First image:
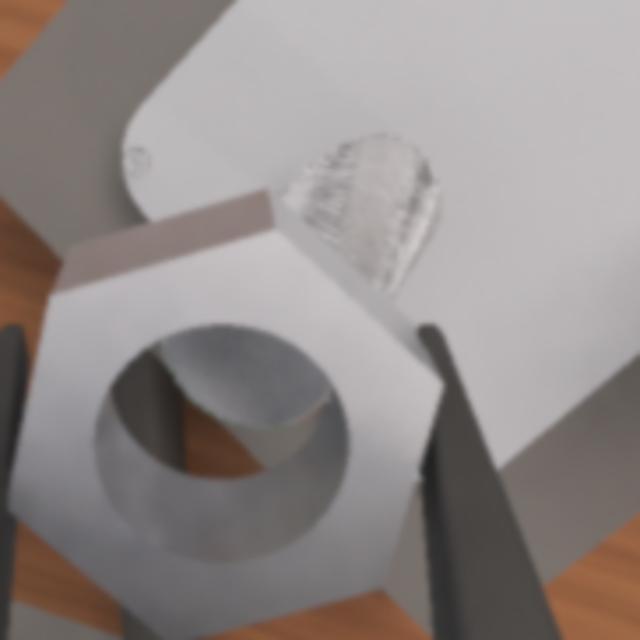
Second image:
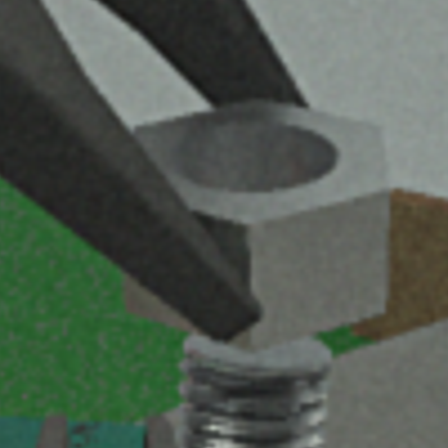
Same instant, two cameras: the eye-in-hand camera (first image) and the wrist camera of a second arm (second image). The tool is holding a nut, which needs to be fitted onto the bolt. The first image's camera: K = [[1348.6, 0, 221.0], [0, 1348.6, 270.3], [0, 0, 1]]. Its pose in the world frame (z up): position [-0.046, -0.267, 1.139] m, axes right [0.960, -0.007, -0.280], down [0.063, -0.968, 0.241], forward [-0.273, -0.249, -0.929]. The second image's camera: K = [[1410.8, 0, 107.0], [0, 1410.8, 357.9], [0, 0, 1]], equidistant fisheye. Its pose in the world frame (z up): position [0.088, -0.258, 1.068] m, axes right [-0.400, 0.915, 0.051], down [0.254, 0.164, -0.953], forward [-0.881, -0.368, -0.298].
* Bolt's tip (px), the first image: (251, 339)
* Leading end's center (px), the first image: (220, 376)
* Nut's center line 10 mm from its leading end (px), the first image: (221, 415)
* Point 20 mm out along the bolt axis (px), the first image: (190, 407)
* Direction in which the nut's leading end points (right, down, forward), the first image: [-0.01, -0.26, 0.97]
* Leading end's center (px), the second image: (257, 276)
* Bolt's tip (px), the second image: (258, 345)
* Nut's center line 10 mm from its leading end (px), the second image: (255, 206)
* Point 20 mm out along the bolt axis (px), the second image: (270, 192)
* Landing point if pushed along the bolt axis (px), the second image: (252, 342)
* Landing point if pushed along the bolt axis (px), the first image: (245, 348)

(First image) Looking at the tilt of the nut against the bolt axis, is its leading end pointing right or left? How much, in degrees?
17 degrees left

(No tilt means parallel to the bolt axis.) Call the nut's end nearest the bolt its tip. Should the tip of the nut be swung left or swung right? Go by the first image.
It should be swung right.

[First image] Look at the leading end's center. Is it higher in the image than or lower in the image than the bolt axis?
Lower

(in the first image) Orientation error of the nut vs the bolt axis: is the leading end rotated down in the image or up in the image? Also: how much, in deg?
0 degrees
